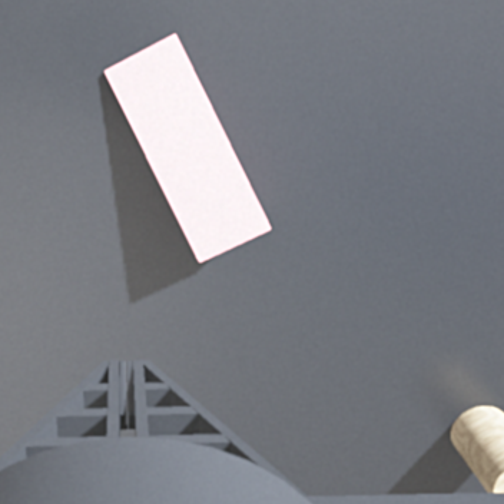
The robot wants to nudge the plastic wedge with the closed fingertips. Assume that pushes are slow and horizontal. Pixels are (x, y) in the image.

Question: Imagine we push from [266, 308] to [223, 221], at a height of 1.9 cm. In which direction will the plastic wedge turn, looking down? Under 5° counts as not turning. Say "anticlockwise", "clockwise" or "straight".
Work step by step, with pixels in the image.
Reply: In the image, it goes mostly up.
The center of mass is at [198, 170]. Projected to the push's height, it's at [200, 176].
The push's line passes through the center of mass.
Pushing up, through the center of mass, slides it with almost no turn.
Answer: straight
